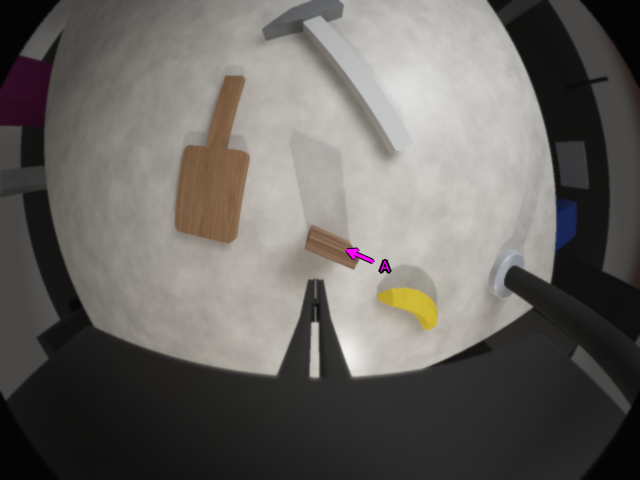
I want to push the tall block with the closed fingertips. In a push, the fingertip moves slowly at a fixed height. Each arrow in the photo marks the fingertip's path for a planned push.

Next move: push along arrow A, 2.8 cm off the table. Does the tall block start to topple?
No

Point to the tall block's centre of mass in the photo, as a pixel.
(330, 244)
